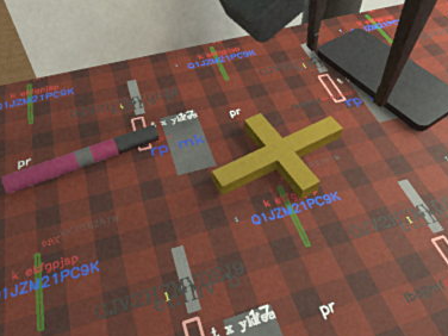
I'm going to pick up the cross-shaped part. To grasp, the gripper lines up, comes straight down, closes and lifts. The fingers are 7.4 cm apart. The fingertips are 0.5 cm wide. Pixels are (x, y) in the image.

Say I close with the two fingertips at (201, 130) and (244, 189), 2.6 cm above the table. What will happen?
The fingers miss it, and close on air.
